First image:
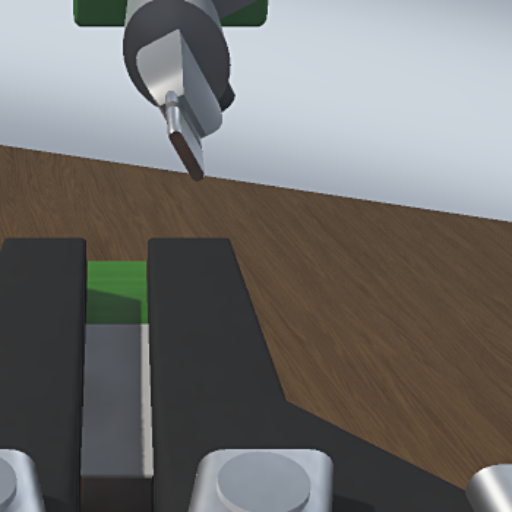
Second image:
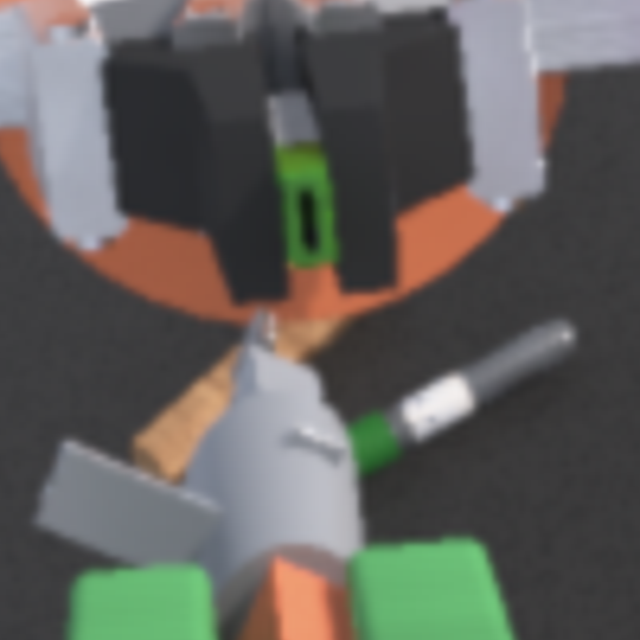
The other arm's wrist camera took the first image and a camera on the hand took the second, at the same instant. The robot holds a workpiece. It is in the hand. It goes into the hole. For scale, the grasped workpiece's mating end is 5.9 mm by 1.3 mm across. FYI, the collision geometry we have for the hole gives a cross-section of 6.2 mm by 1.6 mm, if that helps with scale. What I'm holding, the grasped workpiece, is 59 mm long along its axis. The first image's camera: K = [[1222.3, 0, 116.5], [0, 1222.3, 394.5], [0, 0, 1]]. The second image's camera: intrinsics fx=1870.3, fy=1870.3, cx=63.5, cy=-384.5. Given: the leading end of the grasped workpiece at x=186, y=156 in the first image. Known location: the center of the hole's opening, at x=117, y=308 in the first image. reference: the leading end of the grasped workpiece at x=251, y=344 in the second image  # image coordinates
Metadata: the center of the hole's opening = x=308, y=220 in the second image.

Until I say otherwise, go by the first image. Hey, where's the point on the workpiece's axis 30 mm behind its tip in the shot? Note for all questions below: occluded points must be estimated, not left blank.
x=174, y=29
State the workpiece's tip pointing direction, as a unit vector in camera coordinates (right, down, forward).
[0.00, 0.62, -0.78]
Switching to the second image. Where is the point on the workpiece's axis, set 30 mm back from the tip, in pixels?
x=275, y=552
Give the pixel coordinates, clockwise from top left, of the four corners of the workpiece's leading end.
x=257, y=306, x=273, y=313, x=244, y=381, x=228, y=375
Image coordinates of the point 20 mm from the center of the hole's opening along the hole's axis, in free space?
x=328, y=312
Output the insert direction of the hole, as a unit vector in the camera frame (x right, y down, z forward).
[0.05, -0.04, 1.00]
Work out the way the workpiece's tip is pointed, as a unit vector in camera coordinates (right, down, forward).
[0.05, -0.03, 1.00]
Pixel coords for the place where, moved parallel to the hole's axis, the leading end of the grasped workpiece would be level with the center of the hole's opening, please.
x=237, y=226
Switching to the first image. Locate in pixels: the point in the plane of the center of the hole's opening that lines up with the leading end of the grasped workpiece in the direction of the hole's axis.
x=201, y=307
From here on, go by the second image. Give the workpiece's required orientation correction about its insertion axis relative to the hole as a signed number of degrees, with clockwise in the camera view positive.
-28.9°
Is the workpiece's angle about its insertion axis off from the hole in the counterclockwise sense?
No.
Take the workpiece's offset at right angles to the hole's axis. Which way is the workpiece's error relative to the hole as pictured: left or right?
Left
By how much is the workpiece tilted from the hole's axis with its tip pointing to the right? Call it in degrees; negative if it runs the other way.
-0.2
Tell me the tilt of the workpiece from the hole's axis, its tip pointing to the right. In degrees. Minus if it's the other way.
-0.2
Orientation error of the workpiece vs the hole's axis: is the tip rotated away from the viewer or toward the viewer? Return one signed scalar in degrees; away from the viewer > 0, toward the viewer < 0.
0.4
